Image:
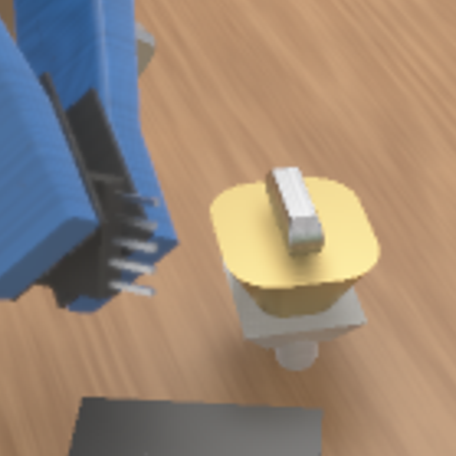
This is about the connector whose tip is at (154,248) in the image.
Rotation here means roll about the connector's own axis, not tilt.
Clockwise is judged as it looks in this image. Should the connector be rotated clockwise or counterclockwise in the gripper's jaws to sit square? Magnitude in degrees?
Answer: 16.0° clockwise
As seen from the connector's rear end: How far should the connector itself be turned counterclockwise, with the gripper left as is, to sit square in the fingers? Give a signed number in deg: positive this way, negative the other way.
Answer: 16.0
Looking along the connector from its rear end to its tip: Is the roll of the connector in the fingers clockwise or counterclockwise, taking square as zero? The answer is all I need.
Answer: Clockwise
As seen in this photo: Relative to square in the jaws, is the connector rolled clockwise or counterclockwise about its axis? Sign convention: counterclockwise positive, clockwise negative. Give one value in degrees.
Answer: 16.0
